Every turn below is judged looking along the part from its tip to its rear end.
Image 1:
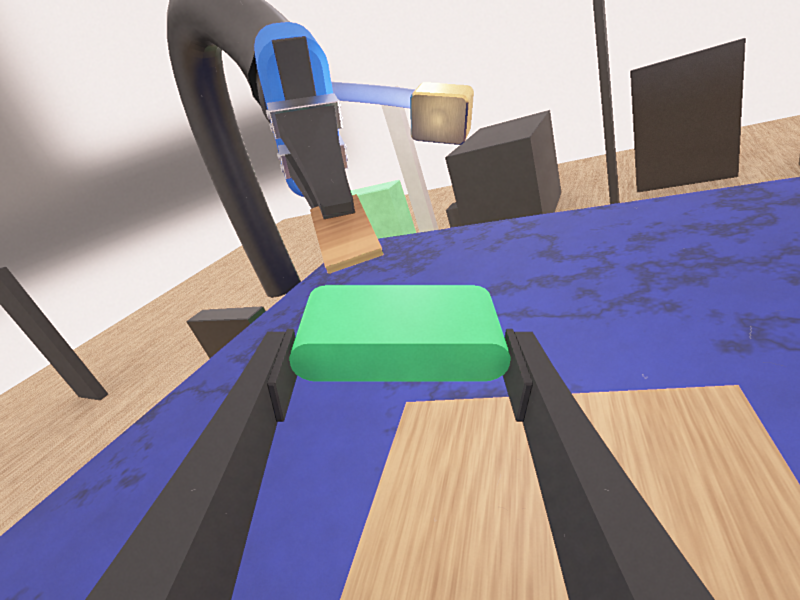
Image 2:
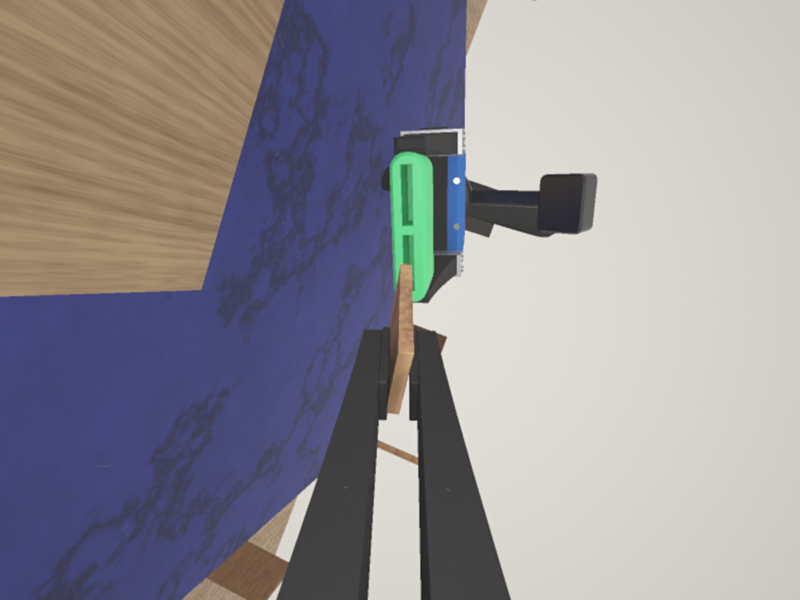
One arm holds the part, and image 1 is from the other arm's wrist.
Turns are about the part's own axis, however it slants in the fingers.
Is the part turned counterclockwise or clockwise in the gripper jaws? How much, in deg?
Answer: Counterclockwise, 8°
